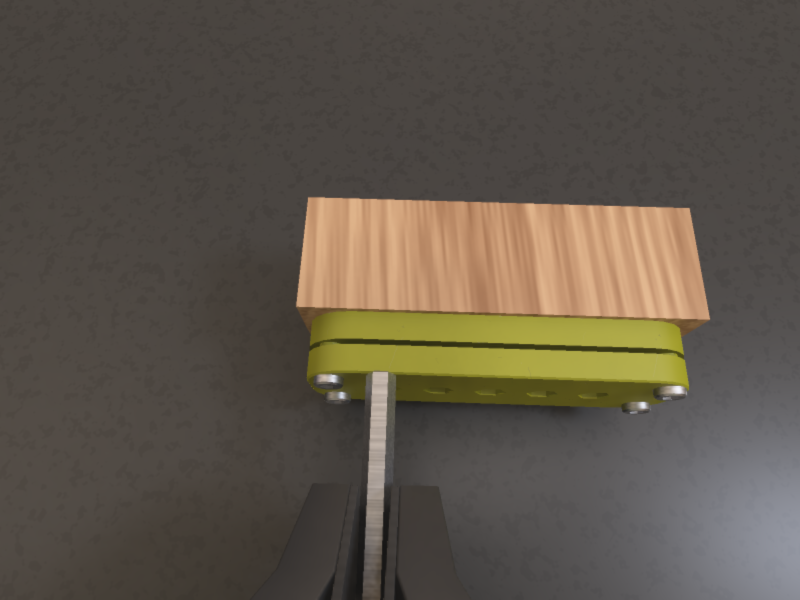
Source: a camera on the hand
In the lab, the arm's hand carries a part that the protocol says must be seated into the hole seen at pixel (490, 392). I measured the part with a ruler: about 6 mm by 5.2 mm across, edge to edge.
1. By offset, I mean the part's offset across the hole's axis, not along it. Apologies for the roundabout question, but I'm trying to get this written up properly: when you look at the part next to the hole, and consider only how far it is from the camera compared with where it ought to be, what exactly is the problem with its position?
It's too close to the camera
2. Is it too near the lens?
Yes
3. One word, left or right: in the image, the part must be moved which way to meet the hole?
right
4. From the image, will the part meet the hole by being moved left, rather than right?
No
